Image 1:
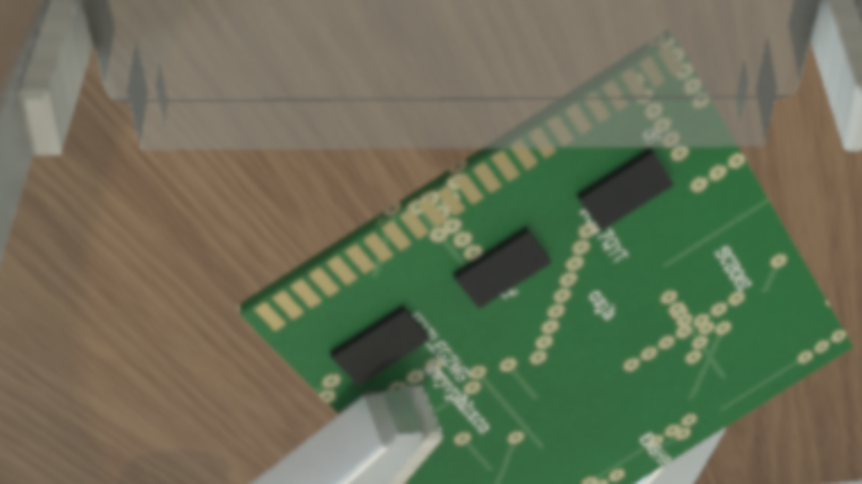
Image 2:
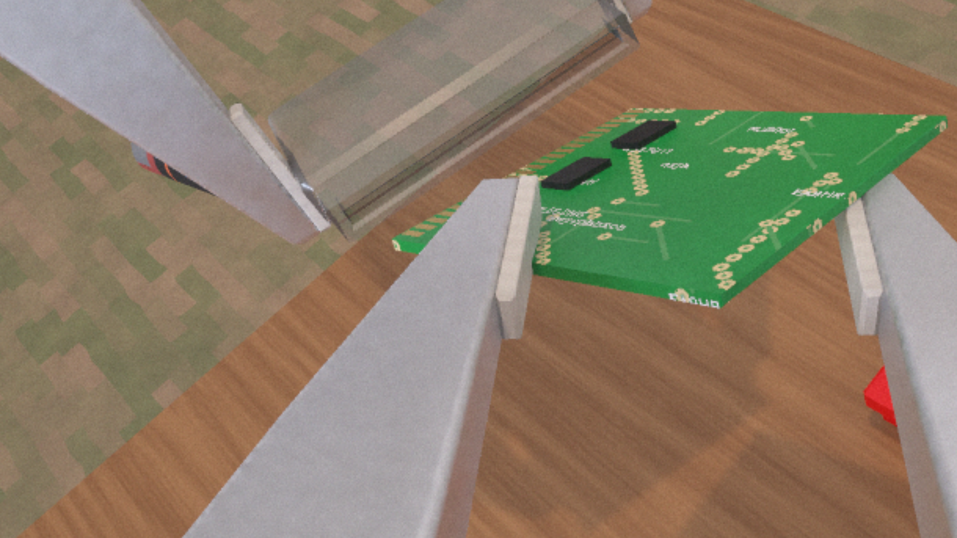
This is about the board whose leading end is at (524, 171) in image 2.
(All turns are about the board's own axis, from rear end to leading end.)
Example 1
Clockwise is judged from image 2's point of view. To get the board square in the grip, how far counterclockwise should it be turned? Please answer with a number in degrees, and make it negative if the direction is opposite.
-17

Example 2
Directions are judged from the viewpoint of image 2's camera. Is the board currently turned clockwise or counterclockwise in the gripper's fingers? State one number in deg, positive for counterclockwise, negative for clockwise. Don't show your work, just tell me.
17
